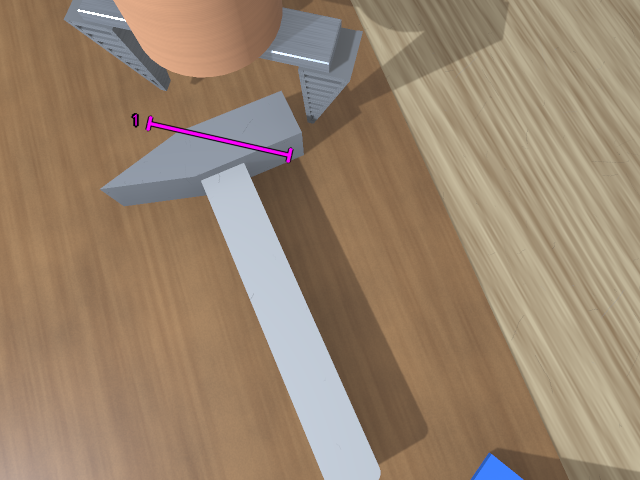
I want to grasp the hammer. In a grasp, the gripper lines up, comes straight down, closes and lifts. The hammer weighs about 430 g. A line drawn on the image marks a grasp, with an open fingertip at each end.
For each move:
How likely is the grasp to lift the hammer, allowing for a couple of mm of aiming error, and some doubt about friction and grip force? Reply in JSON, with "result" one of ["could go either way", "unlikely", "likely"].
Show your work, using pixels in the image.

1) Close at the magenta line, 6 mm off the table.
Open fingertips: (149, 123) and (289, 155)
Way in: a finger hits the hammer at (292, 132).
Answer: {"result": "unlikely"}
